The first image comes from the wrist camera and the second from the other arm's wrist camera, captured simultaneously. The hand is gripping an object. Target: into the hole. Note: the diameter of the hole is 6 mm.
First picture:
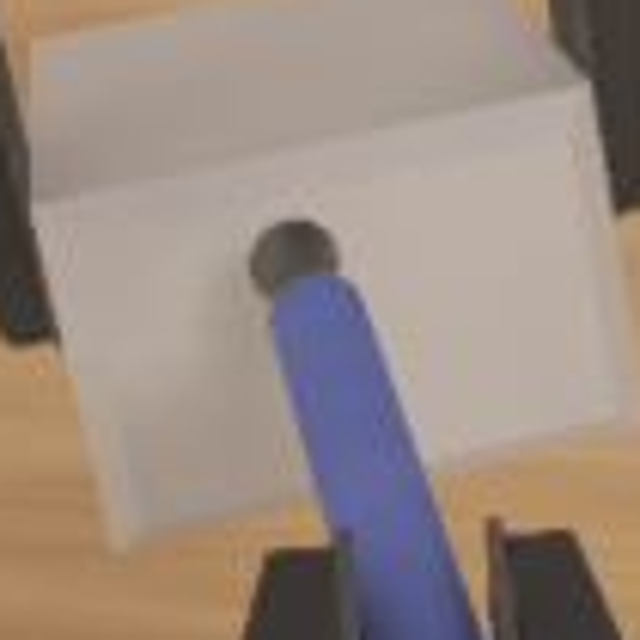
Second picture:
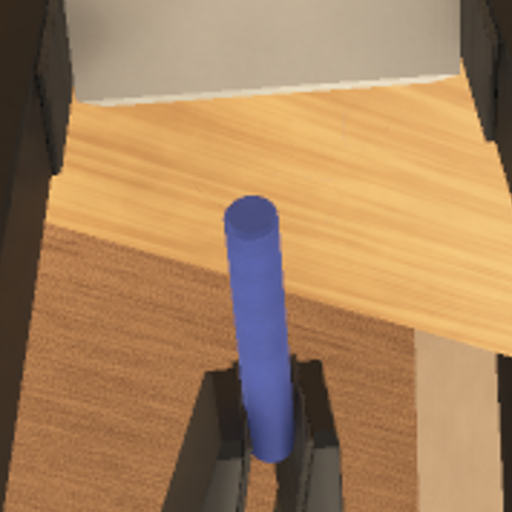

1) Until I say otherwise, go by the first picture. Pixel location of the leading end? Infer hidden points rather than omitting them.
[316, 313]
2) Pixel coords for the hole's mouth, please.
[294, 263]
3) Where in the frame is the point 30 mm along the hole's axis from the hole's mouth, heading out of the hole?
[345, 426]
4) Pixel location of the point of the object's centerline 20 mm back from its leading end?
[373, 493]
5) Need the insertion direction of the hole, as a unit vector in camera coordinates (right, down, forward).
[-0.17, -0.28, 0.95]
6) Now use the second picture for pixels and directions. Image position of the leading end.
[250, 213]
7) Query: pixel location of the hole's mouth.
[240, 71]
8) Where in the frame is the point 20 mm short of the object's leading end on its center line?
[261, 335]
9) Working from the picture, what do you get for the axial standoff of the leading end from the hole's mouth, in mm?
16.2
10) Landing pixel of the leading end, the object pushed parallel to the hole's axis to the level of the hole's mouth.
[241, 81]
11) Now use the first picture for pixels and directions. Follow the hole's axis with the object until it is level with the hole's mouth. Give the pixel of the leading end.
[291, 235]
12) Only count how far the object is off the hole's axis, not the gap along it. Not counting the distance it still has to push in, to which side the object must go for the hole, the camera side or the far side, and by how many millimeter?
To the far side, 1.9 mm.
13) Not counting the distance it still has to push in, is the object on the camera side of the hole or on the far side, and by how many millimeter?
On the camera side, 1.9 mm.
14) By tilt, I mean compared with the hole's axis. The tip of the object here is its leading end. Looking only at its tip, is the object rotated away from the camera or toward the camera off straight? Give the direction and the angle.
Toward the camera, 10°
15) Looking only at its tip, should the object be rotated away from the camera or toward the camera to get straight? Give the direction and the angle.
Away from the camera, 10°
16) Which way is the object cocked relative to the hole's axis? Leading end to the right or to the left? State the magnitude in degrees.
0°
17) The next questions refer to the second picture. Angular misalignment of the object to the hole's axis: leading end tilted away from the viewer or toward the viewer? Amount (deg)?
10° toward
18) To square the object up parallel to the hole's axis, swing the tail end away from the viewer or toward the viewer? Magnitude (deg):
10° toward
